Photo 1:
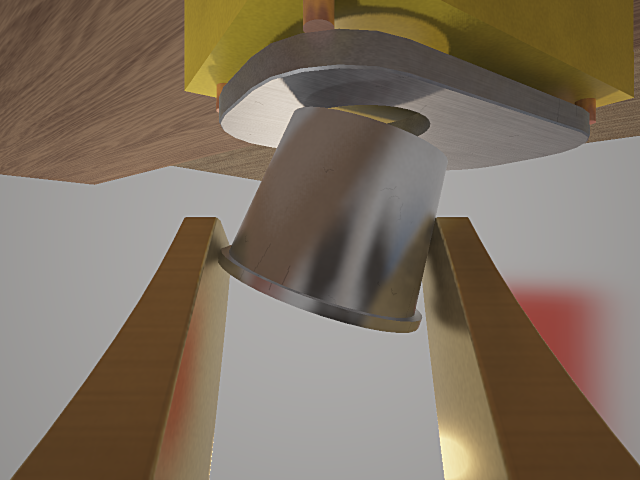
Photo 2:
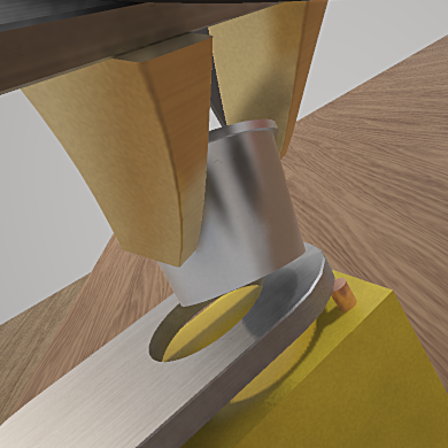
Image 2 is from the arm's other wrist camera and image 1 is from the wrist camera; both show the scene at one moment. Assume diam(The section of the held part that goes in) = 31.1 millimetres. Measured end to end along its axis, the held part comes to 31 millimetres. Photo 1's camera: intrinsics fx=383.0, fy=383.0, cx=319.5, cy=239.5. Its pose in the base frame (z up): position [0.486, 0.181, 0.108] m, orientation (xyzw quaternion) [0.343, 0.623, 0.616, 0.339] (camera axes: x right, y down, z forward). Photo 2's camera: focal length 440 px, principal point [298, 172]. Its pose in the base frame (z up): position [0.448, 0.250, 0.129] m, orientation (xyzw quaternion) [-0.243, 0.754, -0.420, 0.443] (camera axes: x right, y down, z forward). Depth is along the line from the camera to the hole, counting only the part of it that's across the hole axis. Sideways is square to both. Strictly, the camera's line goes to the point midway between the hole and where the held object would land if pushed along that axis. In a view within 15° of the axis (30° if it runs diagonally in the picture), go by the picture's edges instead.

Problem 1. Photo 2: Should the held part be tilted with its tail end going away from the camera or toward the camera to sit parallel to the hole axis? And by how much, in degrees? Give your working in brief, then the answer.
If it were straight, the held part would be seen about 67° from end-on
It's seen about 84° from end-on
Its tail end leans 84 - 67 = 17° away from the camera, so its leading end points toward the camera
=> 17 deg toward

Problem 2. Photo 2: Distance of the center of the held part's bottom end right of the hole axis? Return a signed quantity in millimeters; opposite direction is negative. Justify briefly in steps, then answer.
Leading end at [244, 276], hole at [206, 310]
Gap along the axis ≈ 7.6 mm
Pushed straight in, it lands at [260, 301]
Its miss has a component of 50.1 px right
Scale that way ≈ 4.16 px/mm
Offset = 50.1 / 4.16 = 12.0 mm
=> 12.0

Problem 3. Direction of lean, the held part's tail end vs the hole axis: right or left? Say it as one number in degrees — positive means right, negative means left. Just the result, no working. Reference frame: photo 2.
11

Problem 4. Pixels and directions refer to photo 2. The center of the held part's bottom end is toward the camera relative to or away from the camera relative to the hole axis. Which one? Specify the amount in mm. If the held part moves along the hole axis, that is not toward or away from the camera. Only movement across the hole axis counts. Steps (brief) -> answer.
Photo 2: leading end at [244, 276], hole at [206, 310]
Photo 1: leading end at [368, 140], hole at [358, 130]
Let g be the gap along the axis, d the offset away from photo 2's camera, and s the offset to the right in photo 2
s ≈ 12.1 mm
In photo 2 it looks 1.1 mm out along the axis: 0.92 g + 0.4 d - 0.02 s = 1.1
In photo 1 it looks 2.0 mm across the axis (right is positive): -0.73 d - 0.68 s = 2.0
Solving: g = 7.6 mm, d = -14.0 mm
=> 14.0 mm toward
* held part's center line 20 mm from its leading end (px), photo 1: [336, 236]
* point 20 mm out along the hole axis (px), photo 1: [358, 211]
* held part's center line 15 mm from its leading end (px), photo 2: [221, 217]
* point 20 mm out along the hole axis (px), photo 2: [165, 248]
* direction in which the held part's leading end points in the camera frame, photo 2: [0.39, 0.92, -0.06]
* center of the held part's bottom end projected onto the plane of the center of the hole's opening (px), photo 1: [368, 101]

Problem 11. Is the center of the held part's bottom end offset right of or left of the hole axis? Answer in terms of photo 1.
right

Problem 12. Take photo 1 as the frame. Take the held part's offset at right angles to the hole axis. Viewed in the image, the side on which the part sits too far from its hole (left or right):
Right
